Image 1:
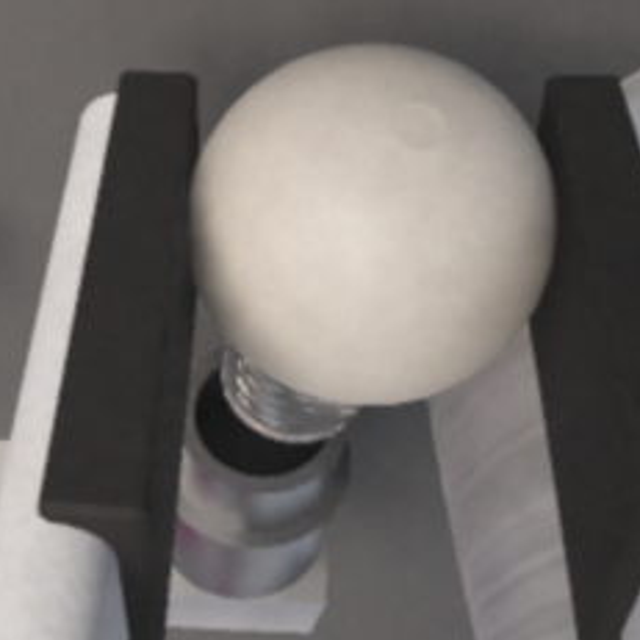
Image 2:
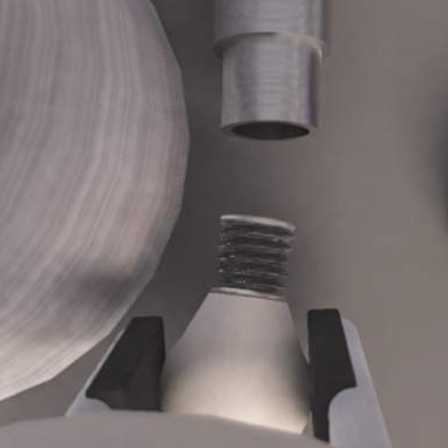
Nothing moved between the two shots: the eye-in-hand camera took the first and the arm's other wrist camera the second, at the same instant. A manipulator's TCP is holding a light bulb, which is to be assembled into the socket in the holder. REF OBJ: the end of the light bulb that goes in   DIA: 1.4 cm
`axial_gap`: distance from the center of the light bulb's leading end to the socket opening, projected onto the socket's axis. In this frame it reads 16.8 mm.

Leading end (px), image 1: [293, 377]
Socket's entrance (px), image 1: [263, 414]
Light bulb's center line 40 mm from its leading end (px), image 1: [403, 157]
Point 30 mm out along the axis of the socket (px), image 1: [286, 290]
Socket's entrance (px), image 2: [270, 131]
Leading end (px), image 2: [258, 220]
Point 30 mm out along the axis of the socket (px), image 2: [266, 294]
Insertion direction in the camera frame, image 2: [0.02, -1.00, 0.07]
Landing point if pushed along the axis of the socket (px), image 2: [260, 128]
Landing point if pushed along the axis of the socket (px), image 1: [279, 437]

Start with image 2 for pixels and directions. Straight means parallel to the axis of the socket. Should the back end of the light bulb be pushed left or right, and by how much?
Right, 6°

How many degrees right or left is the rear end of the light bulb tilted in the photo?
6° left.

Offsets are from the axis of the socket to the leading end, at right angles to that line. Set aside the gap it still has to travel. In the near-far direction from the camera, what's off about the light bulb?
It's too near the camera.

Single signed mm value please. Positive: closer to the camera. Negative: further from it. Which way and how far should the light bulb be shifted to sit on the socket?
-2.6

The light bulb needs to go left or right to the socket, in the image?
Right

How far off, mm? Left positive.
1.9 mm

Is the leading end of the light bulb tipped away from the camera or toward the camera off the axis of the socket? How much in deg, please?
0°
